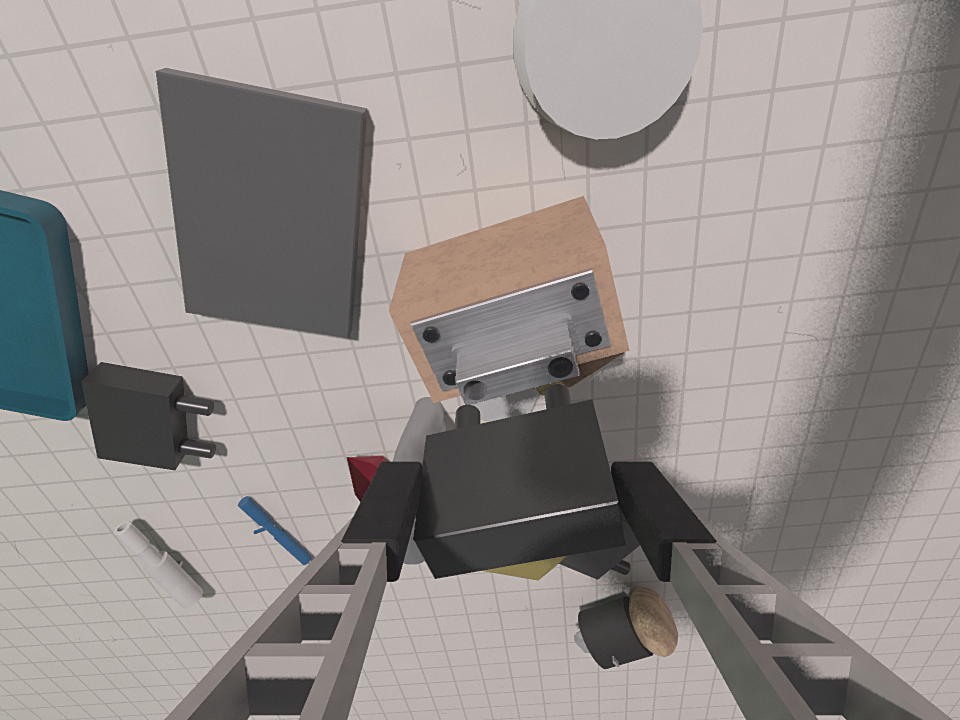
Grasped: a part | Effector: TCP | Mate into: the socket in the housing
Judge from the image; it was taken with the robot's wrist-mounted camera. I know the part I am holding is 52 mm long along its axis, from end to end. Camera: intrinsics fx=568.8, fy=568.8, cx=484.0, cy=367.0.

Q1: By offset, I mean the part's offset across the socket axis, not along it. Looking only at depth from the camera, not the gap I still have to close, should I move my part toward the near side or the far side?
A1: Toward the near side.

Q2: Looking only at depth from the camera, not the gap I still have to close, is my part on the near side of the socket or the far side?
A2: It's on the far side.

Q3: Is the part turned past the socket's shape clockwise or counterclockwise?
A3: clockwise

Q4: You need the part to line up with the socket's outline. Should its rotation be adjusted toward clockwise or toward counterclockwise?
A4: It should be adjusted toward counterclockwise.

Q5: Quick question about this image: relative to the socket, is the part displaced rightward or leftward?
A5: It's displaced leftward.

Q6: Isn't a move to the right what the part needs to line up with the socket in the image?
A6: Yes

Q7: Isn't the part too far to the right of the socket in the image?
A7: No

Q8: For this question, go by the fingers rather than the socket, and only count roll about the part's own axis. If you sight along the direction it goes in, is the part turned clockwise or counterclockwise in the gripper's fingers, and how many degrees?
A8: Counterclockwise, 16 degrees

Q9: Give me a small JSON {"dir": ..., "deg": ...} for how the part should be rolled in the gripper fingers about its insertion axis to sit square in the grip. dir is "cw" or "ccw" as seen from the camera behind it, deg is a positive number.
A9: {"dir": "cw", "deg": 16}

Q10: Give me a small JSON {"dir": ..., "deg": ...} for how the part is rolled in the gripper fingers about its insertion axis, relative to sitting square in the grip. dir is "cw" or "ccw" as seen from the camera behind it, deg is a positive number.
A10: {"dir": "ccw", "deg": 16}
